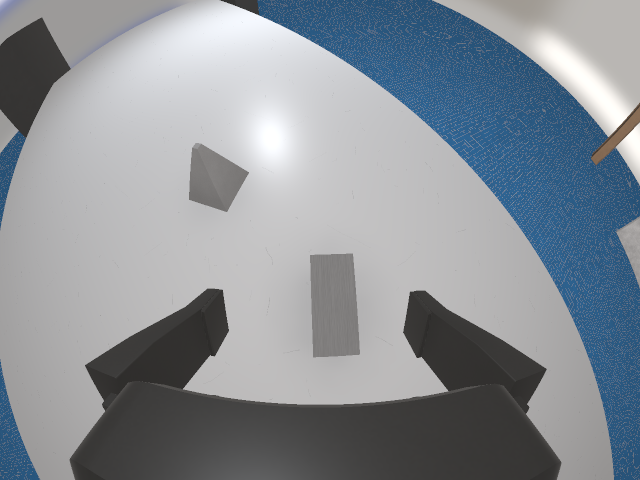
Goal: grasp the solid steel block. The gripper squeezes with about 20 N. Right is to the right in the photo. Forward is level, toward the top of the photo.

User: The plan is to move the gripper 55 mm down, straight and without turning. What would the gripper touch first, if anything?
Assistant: The table
